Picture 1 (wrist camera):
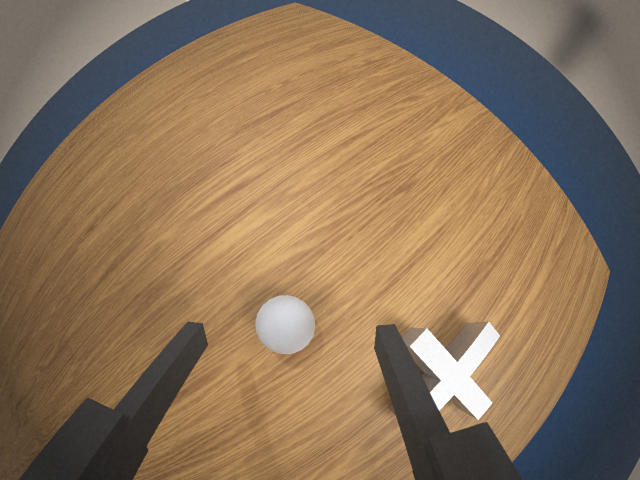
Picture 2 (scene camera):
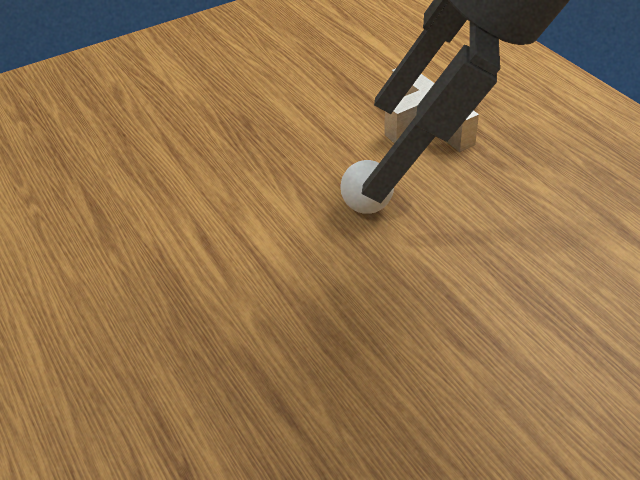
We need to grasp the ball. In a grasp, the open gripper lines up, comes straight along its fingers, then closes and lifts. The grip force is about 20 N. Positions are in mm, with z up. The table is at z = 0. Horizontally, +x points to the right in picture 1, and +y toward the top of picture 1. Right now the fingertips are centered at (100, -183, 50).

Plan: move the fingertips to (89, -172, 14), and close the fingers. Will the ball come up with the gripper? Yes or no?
Yes
